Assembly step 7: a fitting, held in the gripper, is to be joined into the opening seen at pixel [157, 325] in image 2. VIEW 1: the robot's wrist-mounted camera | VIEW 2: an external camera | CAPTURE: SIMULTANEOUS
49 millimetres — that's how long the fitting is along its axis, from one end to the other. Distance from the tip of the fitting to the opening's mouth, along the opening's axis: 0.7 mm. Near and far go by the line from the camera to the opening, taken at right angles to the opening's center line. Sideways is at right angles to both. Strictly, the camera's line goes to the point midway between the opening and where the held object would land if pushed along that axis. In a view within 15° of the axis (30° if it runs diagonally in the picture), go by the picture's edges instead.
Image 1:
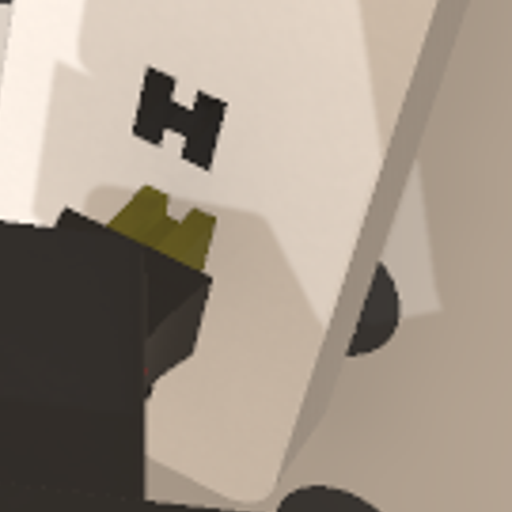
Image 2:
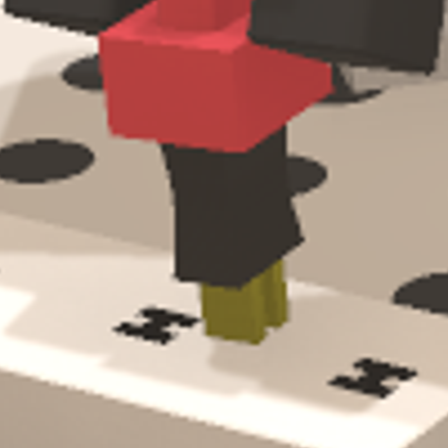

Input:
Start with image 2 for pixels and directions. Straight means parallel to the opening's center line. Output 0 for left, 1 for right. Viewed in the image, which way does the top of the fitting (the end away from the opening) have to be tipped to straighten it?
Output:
1

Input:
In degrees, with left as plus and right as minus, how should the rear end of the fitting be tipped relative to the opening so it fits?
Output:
-3.0°

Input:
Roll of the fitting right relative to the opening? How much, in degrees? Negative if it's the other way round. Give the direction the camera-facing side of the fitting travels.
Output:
1.8

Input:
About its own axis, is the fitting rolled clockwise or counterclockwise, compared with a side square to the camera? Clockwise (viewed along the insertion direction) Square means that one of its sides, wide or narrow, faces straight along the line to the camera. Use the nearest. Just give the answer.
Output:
Clockwise

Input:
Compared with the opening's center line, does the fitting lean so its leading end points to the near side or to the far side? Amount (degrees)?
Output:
Near side, 1.4°

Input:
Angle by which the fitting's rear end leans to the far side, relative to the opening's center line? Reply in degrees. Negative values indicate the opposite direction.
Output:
1.4

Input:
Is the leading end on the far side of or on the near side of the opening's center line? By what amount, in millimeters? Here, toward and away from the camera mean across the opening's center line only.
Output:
Near side, 3.5 mm

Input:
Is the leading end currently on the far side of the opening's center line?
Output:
No

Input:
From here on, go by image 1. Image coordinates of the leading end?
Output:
(175, 231)

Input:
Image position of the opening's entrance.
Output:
(178, 119)

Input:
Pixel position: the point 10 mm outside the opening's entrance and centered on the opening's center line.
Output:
(106, 199)

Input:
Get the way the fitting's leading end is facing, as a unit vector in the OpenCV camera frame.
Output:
[0.45, -0.55, 0.70]

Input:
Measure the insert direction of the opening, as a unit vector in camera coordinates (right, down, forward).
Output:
[0.45, -0.60, 0.66]

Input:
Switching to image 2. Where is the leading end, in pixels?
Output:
(247, 329)

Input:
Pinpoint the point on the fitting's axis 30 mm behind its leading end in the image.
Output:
(210, 14)

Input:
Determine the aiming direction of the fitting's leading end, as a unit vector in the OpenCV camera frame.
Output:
[0.12, 0.94, 0.32]

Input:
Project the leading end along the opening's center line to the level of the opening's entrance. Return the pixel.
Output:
(248, 336)

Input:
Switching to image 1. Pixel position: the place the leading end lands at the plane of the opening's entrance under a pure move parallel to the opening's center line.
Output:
(179, 225)
